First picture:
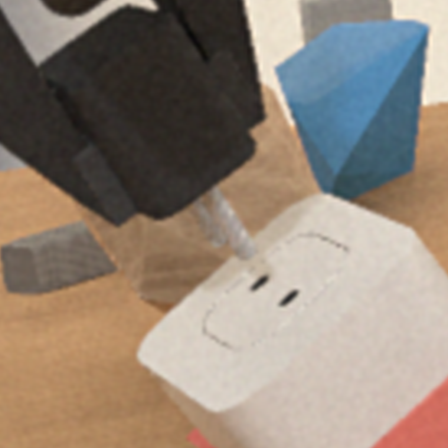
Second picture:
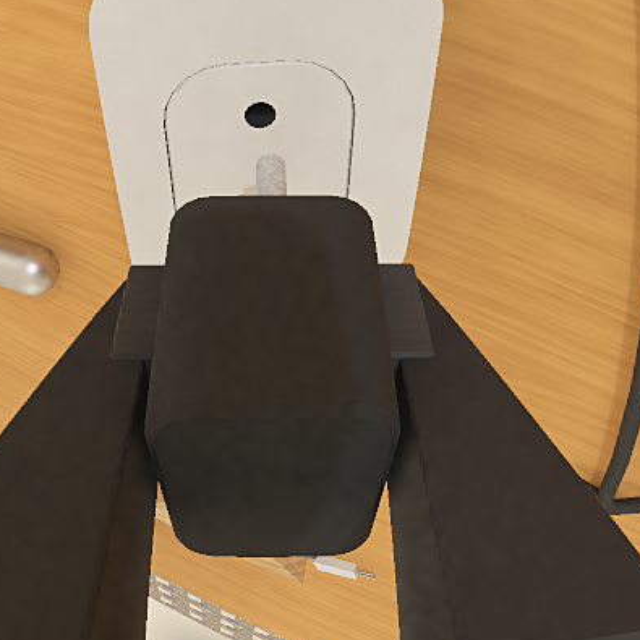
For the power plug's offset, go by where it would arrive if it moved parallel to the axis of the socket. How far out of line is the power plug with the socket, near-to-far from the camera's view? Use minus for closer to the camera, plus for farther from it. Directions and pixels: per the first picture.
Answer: +0.8 mm
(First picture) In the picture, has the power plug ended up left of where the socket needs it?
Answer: Yes
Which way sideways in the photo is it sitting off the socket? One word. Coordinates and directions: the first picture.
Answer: left
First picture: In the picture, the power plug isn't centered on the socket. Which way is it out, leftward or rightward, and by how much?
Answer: Leftward, 0.7 mm
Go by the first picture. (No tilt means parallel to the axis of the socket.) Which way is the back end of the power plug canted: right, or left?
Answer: It's canted right.
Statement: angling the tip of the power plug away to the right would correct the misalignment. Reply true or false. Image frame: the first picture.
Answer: true
